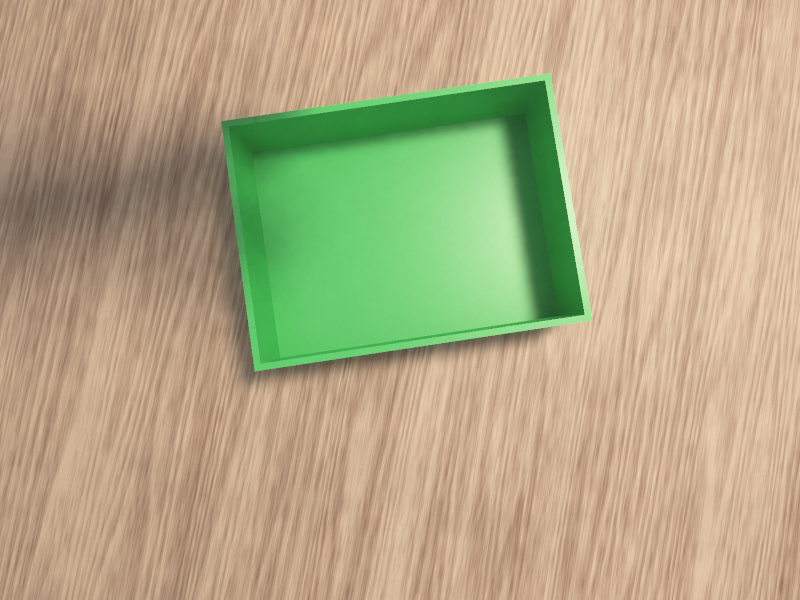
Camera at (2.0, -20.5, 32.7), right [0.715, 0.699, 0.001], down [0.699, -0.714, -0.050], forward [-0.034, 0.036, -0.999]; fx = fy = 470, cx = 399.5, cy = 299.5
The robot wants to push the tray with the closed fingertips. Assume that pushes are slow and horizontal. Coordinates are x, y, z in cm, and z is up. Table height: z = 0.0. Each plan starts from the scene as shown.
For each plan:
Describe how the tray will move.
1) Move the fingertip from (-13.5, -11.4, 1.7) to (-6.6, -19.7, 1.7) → It slides, and turns counterclockwise by about 30° (seen from above).
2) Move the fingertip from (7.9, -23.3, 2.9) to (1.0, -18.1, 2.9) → It slides along with almost no turn.
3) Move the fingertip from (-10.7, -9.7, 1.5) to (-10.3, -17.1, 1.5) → It slides, and turns counterclockwise by about 15° (seen from above).
